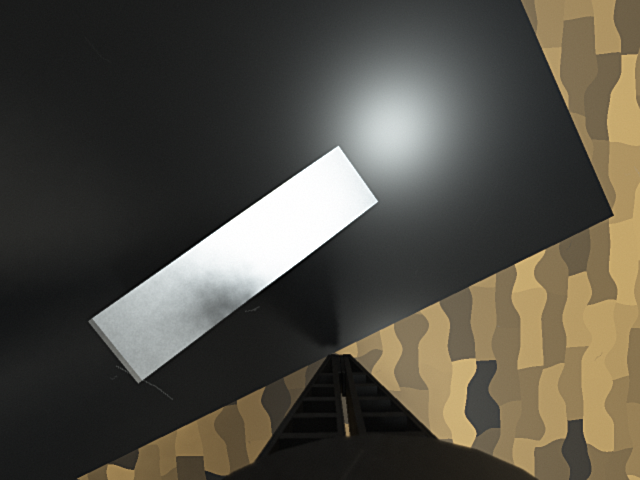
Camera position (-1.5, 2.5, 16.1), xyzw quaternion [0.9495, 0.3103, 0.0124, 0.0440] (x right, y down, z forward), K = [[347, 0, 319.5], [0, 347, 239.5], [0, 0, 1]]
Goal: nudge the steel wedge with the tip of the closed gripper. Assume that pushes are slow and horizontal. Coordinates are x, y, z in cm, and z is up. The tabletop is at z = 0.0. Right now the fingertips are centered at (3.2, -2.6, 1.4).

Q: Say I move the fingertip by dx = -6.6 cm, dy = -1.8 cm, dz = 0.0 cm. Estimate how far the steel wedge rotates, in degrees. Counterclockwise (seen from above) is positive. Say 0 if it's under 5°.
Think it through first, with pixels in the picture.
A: The push goes from (339, 365) to (192, 311).
In the picture, it goes mostly left.
The center of mass is at (218, 276).
The push's line passes below the center of mass.
Pushing left, below the center of mass, turns it clockwise.
Answer: -17

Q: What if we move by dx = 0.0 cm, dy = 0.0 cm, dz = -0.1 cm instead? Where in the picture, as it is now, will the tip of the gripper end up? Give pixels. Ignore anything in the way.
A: (338, 364)
